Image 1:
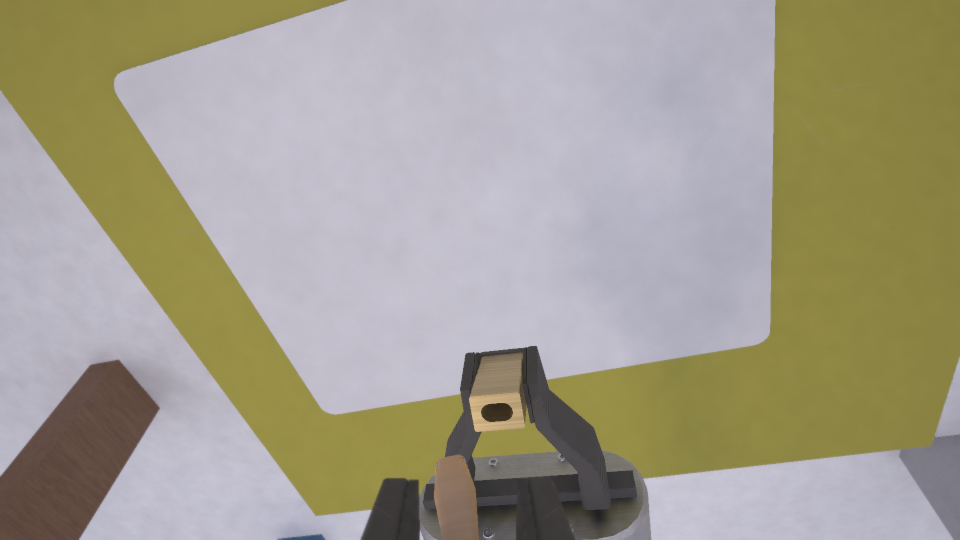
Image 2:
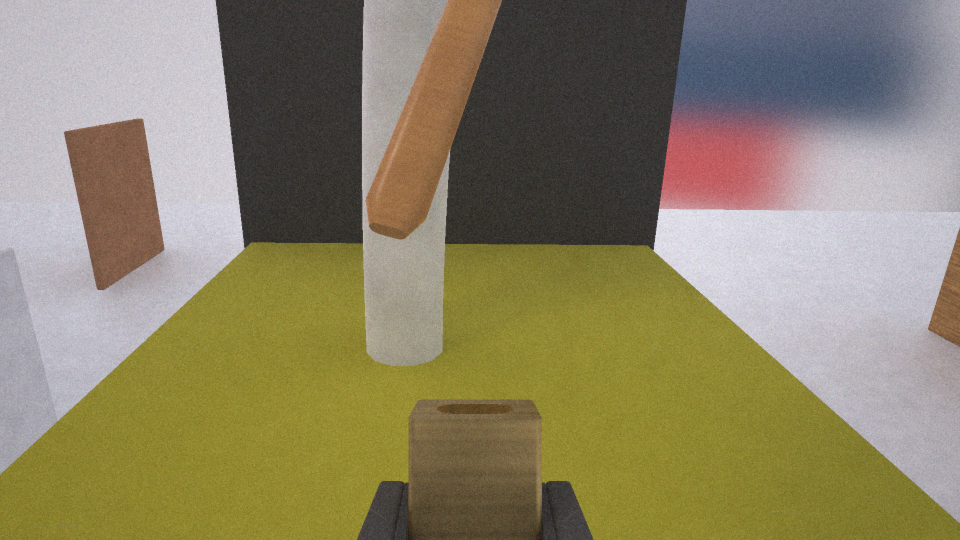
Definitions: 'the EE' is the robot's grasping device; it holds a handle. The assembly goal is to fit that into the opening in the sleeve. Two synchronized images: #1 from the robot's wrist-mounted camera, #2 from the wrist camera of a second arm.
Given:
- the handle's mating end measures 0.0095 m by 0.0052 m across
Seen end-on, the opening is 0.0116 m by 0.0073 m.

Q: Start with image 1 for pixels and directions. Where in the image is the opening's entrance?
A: (496, 412)
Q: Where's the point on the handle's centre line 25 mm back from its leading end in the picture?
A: (452, 474)
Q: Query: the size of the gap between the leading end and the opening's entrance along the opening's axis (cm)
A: 2.6
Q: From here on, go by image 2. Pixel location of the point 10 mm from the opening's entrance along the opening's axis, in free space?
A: (475, 341)
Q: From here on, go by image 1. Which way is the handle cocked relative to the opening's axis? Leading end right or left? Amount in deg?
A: 4 degrees left
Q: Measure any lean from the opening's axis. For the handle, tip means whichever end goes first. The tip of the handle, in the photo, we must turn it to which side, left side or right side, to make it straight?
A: right
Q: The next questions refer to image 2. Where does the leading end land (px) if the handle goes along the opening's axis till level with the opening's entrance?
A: (386, 412)
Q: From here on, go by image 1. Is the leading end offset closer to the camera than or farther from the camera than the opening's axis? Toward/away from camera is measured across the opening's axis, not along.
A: Farther
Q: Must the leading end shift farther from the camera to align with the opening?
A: No
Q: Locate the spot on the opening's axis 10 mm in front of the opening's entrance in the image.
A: (494, 426)
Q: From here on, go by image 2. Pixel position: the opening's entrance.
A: (475, 408)
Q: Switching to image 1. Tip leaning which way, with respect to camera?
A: Away from the camera.
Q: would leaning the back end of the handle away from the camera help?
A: yes
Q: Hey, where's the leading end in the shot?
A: (450, 463)
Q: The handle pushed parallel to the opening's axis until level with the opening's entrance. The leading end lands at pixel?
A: (463, 421)
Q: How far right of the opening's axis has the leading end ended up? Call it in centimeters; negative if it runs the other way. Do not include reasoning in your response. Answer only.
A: -1.1
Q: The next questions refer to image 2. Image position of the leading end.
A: (387, 231)
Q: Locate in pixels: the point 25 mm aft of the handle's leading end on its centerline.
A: (434, 107)
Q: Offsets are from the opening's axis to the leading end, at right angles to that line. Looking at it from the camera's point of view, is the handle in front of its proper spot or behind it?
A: front
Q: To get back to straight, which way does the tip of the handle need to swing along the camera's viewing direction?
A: Away from the camera
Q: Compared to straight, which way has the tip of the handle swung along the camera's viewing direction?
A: Toward the camera
